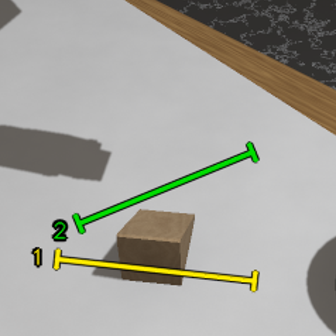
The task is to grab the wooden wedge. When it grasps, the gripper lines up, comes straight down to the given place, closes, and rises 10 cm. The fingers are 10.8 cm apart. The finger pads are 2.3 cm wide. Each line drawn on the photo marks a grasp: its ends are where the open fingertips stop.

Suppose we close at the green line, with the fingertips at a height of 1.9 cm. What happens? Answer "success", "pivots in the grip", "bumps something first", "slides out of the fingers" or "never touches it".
never touches it
